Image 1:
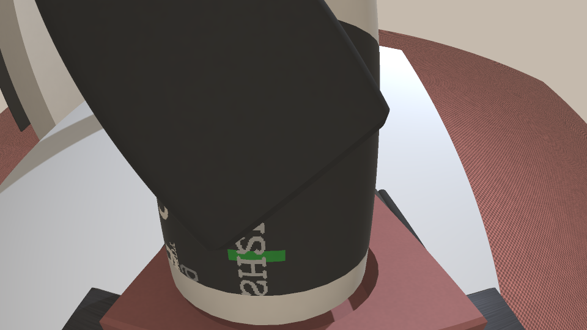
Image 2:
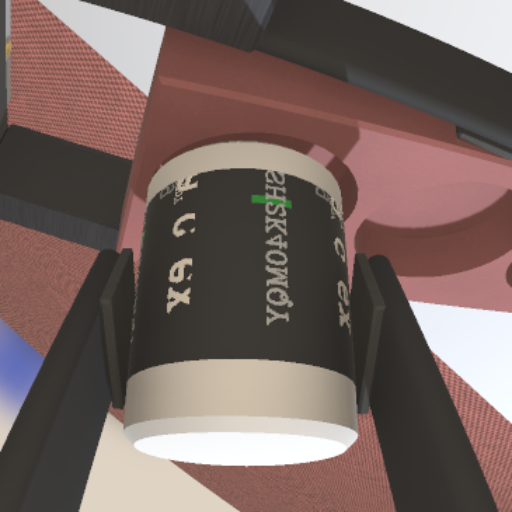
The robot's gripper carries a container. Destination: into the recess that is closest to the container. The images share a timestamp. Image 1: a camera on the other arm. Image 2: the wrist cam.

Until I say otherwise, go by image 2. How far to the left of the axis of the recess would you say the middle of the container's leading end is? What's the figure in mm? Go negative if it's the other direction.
+2.0

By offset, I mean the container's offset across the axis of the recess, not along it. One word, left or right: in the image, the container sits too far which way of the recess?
left

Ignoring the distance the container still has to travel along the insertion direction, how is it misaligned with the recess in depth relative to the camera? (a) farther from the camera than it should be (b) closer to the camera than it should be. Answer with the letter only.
b
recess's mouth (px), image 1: (276, 257)
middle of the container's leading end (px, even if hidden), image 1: (268, 262)
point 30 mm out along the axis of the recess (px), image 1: (273, 120)
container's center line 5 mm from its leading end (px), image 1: (267, 243)
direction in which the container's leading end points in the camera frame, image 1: [0.00, 0.98, 0.20]
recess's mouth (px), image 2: (253, 200)
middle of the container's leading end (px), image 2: (244, 195)
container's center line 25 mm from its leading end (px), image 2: (242, 304)
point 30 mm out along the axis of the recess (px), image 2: (251, 331)
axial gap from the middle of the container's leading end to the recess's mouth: 0.3 mm
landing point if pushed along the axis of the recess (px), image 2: (244, 194)
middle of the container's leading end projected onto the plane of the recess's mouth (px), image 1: (268, 264)

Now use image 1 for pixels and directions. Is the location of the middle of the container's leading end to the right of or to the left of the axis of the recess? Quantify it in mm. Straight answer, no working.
left, 1.9 mm

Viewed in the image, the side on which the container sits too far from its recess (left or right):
Left
